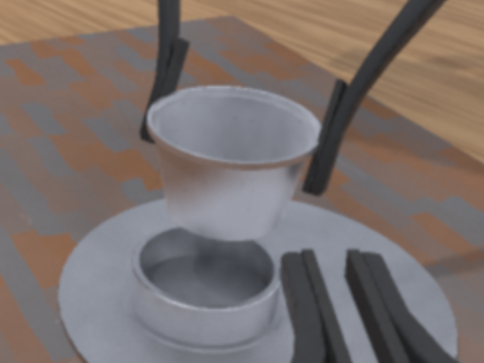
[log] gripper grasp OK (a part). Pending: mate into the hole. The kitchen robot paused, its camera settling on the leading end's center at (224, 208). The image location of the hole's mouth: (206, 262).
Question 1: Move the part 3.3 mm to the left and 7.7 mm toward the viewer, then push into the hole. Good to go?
Yes. It's already straight, so go ahead.
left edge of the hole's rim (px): (139, 254)
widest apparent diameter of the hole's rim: 136 px
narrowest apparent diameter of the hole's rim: 78 px
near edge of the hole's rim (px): (201, 303)
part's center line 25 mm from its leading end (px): (233, 130)
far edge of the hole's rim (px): (211, 226)
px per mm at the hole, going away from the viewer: 2.0
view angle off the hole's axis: 55.0°
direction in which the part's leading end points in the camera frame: [-0.05, 0.87, 0.49]
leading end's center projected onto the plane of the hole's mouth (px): (219, 249)
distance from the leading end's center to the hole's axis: 8.3 mm
